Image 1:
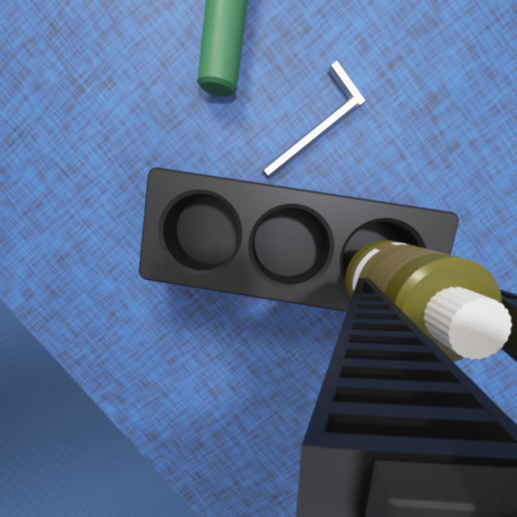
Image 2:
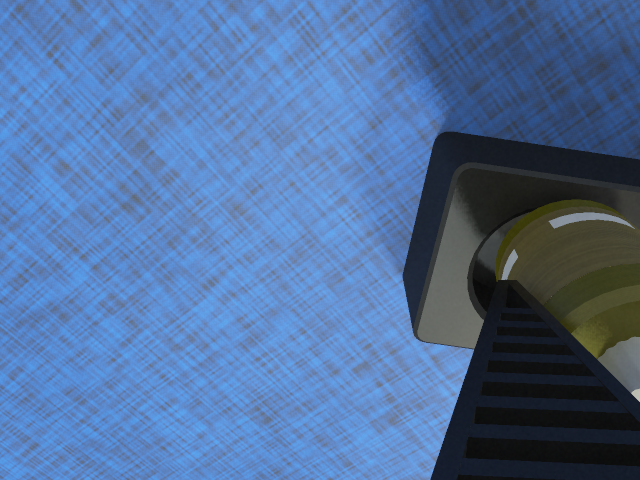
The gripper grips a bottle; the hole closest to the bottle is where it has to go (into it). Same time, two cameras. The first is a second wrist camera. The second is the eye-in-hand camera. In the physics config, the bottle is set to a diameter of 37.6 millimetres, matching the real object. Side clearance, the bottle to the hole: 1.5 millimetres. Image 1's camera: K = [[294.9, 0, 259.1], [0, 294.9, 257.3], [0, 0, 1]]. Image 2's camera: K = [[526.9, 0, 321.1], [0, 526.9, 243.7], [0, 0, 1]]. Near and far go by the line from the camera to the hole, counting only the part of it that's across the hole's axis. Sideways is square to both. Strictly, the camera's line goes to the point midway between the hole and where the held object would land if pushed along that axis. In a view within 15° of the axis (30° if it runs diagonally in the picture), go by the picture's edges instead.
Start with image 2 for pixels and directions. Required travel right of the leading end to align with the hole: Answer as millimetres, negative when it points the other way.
-6.5
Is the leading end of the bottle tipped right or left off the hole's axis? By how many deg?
2° right
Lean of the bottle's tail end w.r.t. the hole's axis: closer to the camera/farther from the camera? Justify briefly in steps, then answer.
If it were straight, the bottle would be seen about 35° from end-on
It's seen about 30° from end-on
Its tail end leans 35 - 30 = 5° closer to the camera, so its leading end points farther from the camera
Answer: Closer
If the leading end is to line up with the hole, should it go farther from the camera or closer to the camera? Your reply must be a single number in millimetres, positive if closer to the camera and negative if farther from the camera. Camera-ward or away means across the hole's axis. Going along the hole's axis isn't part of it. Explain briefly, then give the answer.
Image 2: leading end at [564, 261], hole at [544, 275]
Image 1: leading end at [381, 277], hole at [383, 261]
Let g be the gap along the axis, d the offset away from image 2's camera, and s the offset to the right in image 2
s ≈ 6.5 mm
In image 2 it looks -0.7 mm out along the axis: 0.57 g + 0.82 d - 0.03 s = -0.7
In image 1 it looks 2.1 mm out along the axis: 0.37 g - 0.81 d - 0.45 s = 2.1
Solving: g = 4.9 mm, d = -4.0 mm
Answer: -4.0
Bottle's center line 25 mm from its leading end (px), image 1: [407, 291]
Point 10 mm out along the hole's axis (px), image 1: [391, 264]
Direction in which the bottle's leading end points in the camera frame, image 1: [-0.05, -0.17, 0.98]
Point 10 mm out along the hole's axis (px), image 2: [556, 293]
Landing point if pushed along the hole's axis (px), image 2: [557, 253]
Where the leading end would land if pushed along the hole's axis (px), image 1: [377, 275]
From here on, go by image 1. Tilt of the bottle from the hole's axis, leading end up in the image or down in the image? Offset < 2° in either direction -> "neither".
neither
